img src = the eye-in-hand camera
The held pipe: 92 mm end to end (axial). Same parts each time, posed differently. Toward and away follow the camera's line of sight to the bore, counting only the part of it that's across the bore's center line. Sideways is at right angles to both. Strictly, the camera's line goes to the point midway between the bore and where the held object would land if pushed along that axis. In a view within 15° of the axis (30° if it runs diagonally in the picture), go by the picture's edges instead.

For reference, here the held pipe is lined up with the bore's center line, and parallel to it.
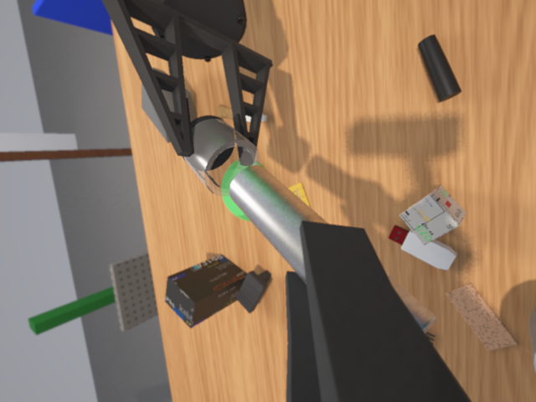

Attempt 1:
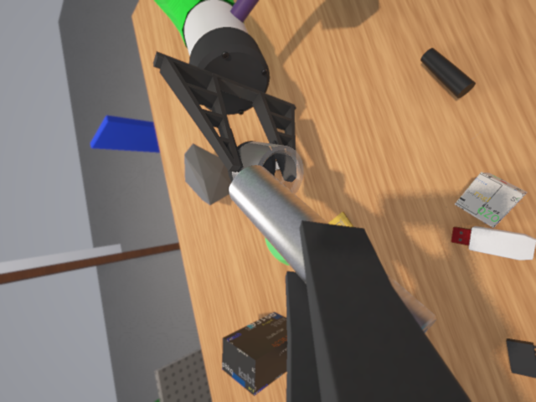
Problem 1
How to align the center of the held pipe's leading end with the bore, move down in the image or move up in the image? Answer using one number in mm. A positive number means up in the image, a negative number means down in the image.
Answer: 10.4

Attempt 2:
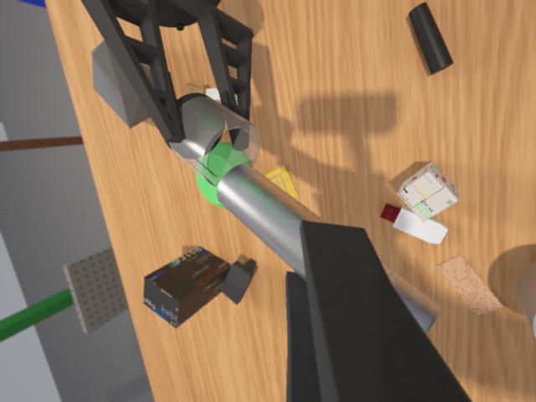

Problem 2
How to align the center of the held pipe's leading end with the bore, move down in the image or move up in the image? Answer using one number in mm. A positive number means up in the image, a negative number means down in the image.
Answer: 9.9

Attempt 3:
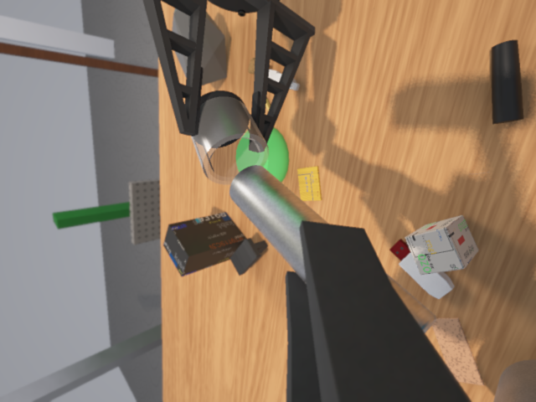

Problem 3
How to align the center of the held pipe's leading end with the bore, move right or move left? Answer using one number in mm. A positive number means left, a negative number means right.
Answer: 0.8

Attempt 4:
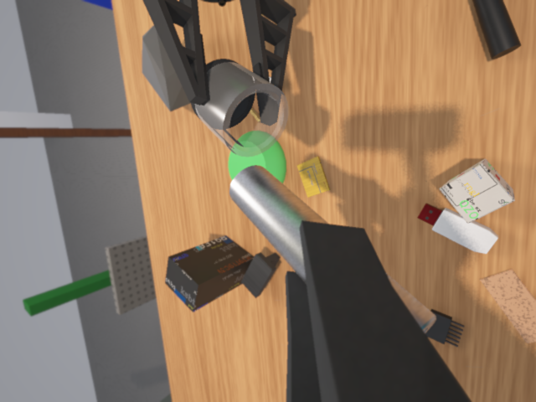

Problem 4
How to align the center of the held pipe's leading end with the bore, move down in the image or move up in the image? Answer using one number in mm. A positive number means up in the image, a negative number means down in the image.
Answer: 23.5

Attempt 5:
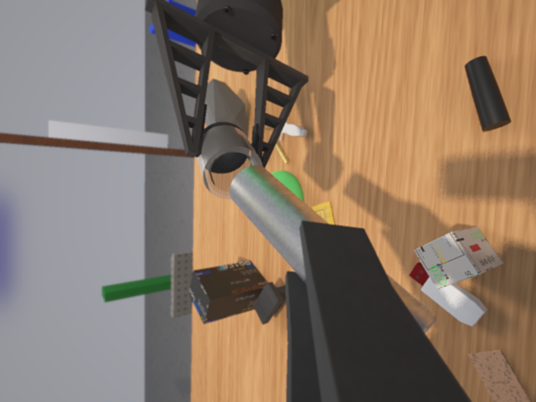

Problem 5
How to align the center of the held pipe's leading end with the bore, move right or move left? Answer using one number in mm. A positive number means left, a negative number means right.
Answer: 5.2

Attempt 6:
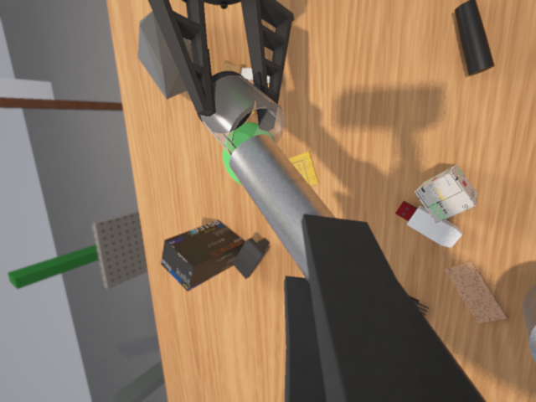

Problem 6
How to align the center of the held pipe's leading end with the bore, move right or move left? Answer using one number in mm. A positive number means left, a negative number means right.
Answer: -8.5

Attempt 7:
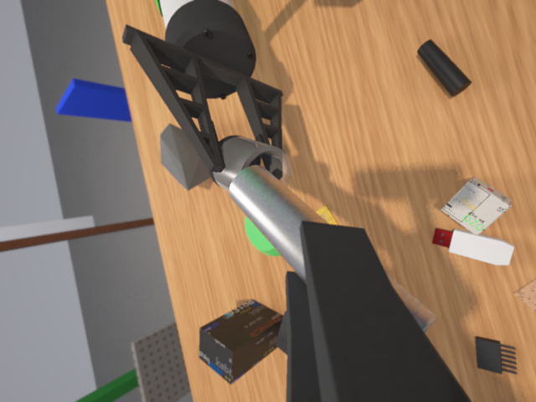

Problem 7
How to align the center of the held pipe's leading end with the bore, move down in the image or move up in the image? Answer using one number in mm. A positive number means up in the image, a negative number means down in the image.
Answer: 7.2
